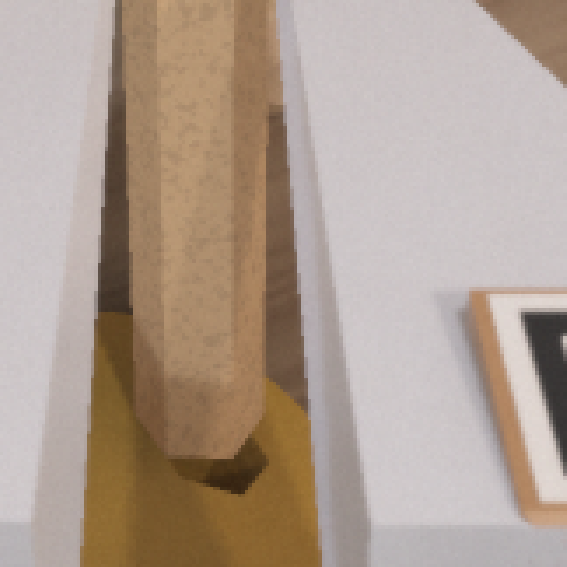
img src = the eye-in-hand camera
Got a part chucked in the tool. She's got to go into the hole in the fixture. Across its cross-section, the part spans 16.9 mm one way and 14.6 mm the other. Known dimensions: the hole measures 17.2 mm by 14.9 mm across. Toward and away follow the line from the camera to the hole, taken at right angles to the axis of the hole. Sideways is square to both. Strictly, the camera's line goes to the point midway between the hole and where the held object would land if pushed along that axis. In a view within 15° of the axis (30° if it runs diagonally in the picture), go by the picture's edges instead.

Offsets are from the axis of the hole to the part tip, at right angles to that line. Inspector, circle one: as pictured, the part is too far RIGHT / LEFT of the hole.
Left
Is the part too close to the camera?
Yes.
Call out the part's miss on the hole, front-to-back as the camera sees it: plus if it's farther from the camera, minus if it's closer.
-1.4 mm
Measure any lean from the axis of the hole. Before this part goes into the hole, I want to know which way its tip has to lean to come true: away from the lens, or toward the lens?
Toward the lens
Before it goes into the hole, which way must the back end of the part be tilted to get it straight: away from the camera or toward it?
The back end must be tilted 9° away from the camera.
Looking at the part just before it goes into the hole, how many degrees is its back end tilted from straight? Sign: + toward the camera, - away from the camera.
+9°
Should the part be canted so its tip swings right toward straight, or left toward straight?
Left
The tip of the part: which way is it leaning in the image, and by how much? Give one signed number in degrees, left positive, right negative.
-19°
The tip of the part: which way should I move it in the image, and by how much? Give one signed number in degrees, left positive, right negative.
19°
